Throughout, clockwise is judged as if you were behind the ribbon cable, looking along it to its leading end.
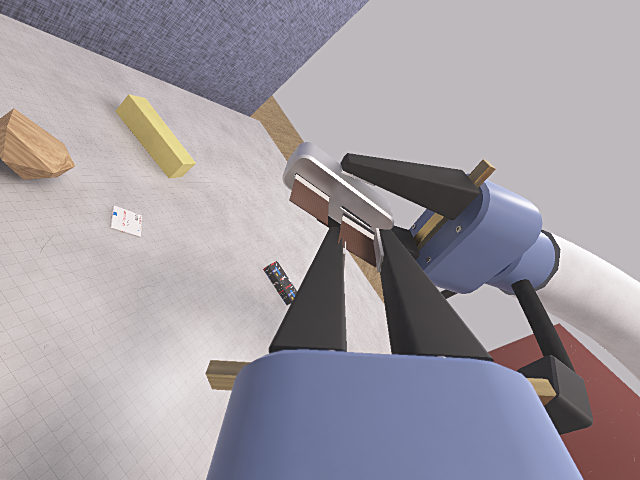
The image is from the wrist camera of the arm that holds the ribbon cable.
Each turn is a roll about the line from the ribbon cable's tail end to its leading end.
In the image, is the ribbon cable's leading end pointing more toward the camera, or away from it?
away
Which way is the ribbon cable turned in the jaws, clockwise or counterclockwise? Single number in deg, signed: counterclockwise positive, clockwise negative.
-30.6
